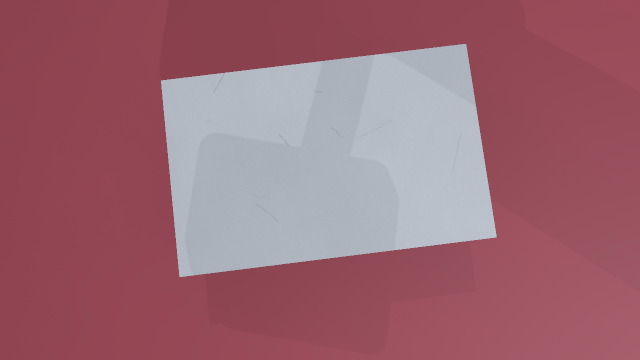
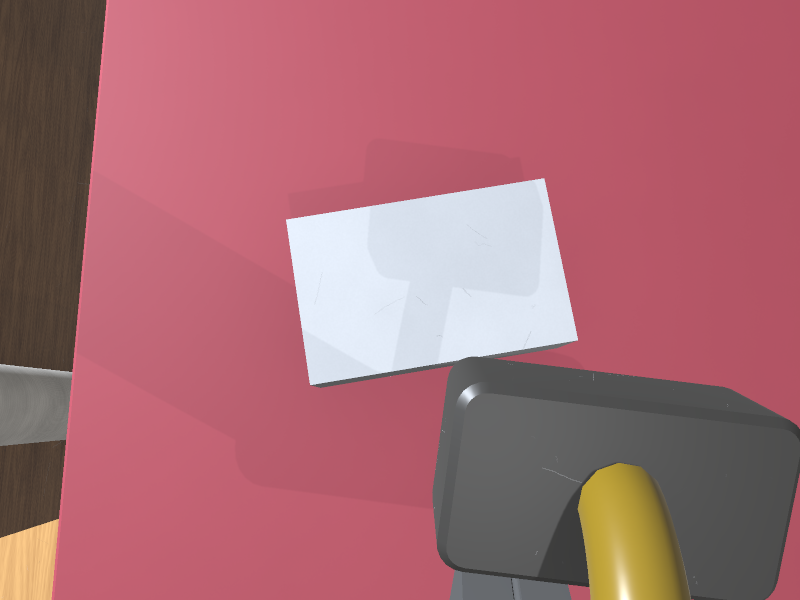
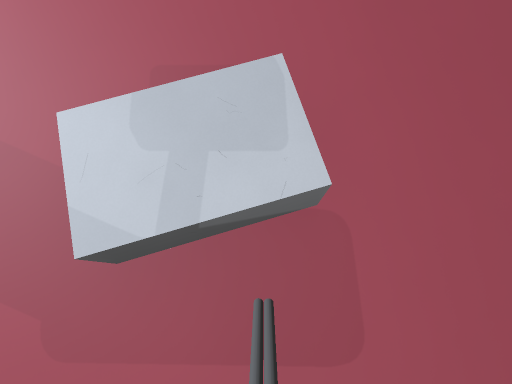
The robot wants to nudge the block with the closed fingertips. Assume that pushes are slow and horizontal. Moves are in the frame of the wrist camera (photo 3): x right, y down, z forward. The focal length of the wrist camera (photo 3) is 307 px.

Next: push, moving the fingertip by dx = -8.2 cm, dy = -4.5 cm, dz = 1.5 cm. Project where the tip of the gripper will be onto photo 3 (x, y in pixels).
(66, 199)

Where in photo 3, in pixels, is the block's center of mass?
(196, 162)

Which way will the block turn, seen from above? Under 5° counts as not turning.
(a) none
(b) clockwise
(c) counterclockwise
b
